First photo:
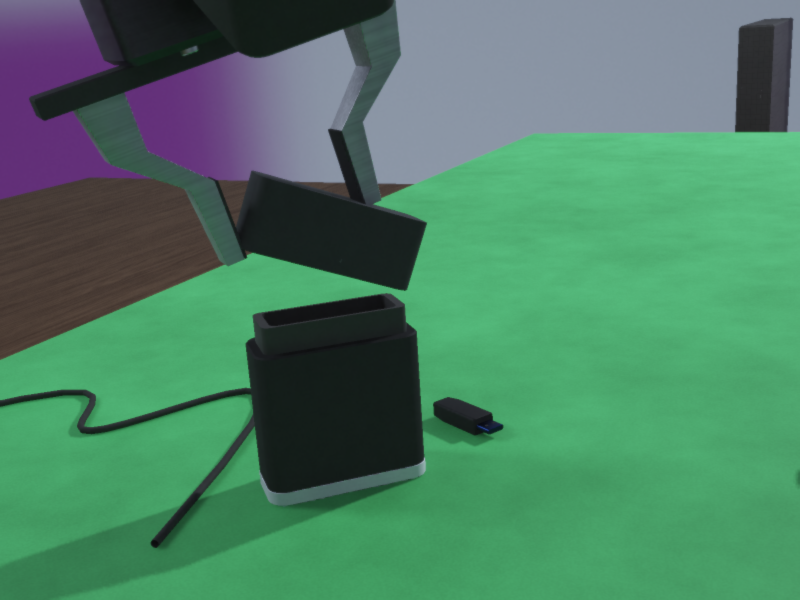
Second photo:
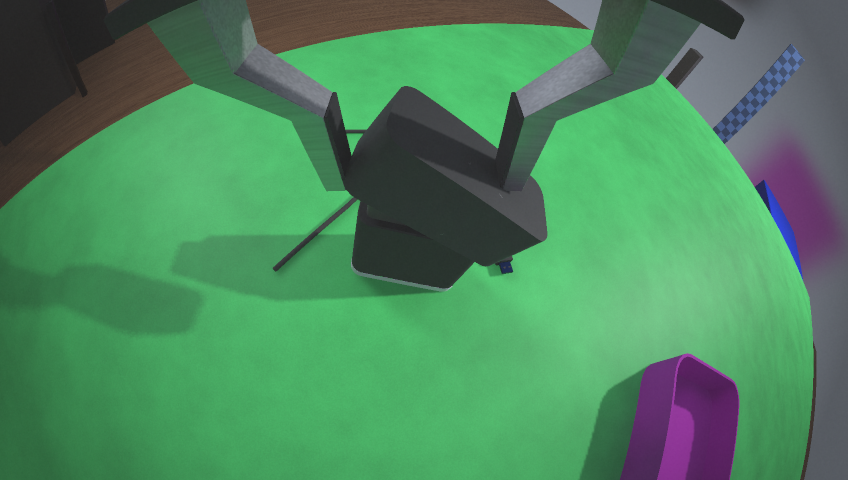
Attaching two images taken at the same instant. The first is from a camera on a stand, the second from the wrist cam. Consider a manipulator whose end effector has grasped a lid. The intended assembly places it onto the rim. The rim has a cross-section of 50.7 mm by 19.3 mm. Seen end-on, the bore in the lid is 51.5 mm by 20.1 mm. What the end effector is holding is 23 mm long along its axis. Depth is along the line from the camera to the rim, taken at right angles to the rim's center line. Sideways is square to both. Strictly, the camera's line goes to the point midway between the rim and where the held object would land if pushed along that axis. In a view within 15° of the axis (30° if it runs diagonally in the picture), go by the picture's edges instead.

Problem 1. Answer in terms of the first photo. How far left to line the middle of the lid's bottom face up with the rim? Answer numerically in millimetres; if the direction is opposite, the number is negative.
-2

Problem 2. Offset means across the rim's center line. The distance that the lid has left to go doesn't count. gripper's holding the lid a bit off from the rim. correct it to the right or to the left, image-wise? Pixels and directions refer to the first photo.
to the right

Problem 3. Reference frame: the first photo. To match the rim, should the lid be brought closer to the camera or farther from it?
Farther

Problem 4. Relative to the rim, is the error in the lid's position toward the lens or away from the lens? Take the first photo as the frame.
Toward the lens

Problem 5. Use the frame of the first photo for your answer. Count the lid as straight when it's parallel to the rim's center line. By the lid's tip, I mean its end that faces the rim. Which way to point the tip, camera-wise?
Away from the camera.

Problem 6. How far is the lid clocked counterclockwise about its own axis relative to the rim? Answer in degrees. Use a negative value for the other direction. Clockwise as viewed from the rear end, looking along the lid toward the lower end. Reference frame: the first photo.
-3

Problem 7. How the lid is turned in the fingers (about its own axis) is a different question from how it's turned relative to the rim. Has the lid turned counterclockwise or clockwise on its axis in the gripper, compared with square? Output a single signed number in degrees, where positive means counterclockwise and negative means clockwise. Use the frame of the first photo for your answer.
-10

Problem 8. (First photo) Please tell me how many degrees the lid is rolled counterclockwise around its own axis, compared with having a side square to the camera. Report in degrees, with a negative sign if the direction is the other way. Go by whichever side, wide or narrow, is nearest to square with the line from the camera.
+14

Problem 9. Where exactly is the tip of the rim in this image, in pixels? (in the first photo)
(328, 309)

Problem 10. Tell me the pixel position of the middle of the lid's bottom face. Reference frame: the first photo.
(320, 265)

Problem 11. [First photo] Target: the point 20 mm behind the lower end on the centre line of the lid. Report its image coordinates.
(337, 204)

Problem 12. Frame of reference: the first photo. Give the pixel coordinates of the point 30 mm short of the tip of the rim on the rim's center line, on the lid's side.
(321, 224)

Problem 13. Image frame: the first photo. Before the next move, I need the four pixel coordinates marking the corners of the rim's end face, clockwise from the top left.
(250, 313), (389, 292), (407, 306), (261, 329)

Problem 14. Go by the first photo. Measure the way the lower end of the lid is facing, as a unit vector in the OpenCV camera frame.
[-0.28, 0.95, 0.13]

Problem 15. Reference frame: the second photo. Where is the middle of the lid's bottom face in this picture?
(429, 203)

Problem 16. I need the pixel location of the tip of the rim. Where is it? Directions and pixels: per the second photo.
(435, 198)

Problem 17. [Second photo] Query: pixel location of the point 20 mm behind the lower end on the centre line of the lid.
(475, 169)

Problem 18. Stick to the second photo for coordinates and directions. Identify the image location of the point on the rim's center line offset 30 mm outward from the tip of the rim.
(460, 146)

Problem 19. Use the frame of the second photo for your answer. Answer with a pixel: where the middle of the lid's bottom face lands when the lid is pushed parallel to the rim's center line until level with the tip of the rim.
(414, 235)

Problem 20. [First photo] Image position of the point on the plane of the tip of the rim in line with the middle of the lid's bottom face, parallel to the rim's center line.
(325, 328)

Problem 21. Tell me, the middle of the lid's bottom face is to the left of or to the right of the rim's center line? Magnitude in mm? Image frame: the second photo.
left, 1 mm

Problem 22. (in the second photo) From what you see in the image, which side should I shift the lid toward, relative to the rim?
The right
